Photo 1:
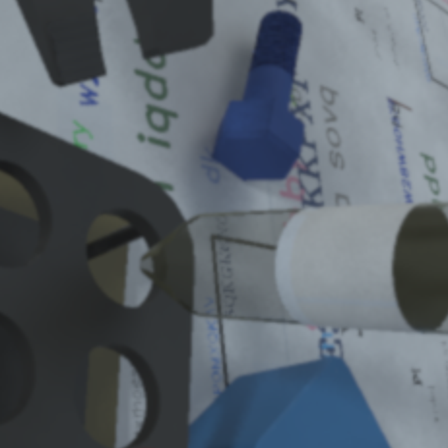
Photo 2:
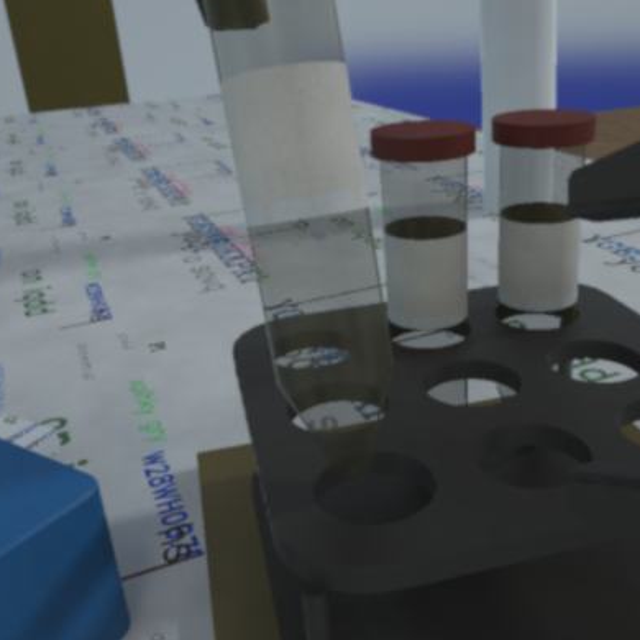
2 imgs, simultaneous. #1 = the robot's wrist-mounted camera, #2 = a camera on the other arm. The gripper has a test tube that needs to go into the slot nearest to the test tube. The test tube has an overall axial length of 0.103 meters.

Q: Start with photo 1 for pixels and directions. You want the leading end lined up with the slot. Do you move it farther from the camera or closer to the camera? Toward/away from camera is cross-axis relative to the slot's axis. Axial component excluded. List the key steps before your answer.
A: Photo 1: leading end at [148, 264], slot at [128, 256]
Photo 2: leading end at [352, 471], slot at [374, 485]
Let g be the gap along the axis, d the offset away from photo 1's camera, and s the offset downward in photo 1
s ≈ 3.6 mm
In photo 1 it looks 3.9 mm out along the axis: 0.65 g + 0.76 d - 0.01 s = 3.9
In photo 2 it looks 3.1 mm out along the axis: 0.81 g - 0.42 d + 0.4 s = 3.1
Solving: g = 3.3 mm, d = 2.4 mm
Final answer: Closer
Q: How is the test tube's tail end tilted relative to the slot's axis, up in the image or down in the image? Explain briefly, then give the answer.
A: Leading end at [148, 264]
50 mm back along its center line: [309, 266]
If it were straight, that would be at [307, 204]
The difference has a component of 58.4 px down in the image
At about 5.04 px/mm, that's 58.4 / 5.04 = 11.6 mm
Its tail end leans asin(11.6 / 50) = 13° that way, so its leading end points up in the image
Final answer: Down
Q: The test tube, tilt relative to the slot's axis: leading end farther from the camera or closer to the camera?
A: Farther
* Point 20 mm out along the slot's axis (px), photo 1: [182, 234]
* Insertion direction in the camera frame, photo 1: [-0.75, 0.25, 0.62]
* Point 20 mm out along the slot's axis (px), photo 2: [369, 398]
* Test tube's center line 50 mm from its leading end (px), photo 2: [309, 222]
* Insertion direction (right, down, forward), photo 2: [0.05, 0.91, 0.41]
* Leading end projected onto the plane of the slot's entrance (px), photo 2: [353, 484]
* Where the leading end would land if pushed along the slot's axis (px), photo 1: [140, 267]
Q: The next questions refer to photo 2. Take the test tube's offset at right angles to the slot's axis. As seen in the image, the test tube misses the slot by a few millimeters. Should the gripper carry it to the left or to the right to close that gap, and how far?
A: To the right, 4.2 mm
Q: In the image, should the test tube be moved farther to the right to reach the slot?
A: Yes
